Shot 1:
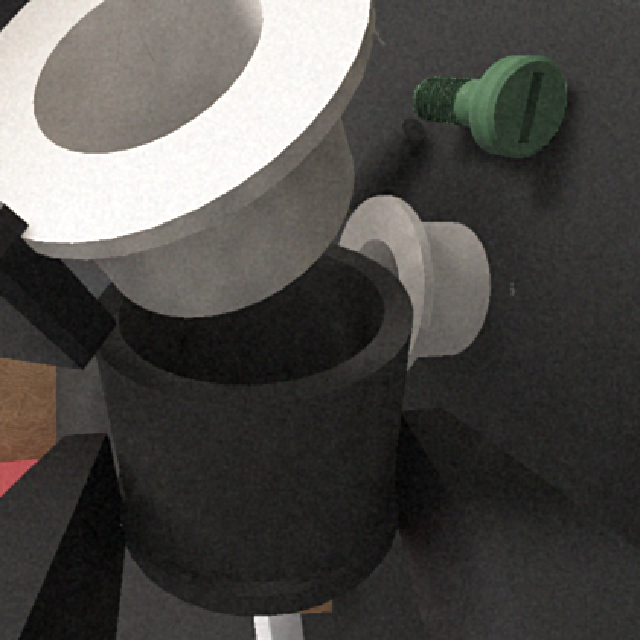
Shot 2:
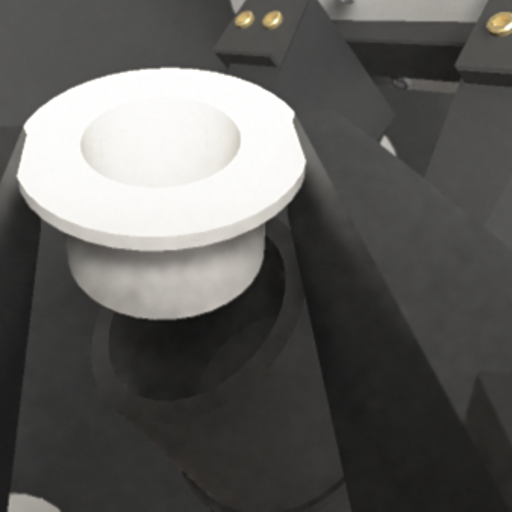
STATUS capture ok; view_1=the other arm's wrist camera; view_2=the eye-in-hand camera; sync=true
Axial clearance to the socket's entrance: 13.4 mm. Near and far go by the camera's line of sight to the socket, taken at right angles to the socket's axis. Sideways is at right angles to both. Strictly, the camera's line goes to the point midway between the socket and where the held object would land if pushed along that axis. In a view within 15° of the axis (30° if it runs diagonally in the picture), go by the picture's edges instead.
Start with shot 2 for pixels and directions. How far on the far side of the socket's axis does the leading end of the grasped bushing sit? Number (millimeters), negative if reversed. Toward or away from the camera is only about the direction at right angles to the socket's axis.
-1.9
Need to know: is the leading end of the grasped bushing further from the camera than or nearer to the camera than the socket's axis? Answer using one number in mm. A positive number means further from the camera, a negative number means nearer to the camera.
-1.9
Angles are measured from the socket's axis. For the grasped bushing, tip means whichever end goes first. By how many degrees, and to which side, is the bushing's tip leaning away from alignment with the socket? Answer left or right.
27 degrees, left
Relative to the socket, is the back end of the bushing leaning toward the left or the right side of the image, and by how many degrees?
Toward the right side, 27 degrees
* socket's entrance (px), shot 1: [250, 305]
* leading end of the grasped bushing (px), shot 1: [221, 202]
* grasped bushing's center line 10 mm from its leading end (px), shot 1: [181, 128]
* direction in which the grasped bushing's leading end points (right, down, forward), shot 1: [0.33, 0.42, 0.84]
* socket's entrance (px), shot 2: [193, 303]
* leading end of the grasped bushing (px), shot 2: [165, 243]
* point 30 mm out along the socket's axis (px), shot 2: [78, 172]
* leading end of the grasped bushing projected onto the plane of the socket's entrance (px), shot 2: [212, 298]
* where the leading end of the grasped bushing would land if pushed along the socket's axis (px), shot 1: [228, 315]
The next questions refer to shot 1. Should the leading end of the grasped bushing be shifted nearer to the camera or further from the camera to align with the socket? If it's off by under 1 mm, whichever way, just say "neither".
further
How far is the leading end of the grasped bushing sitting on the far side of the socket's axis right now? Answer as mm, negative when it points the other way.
-2.0
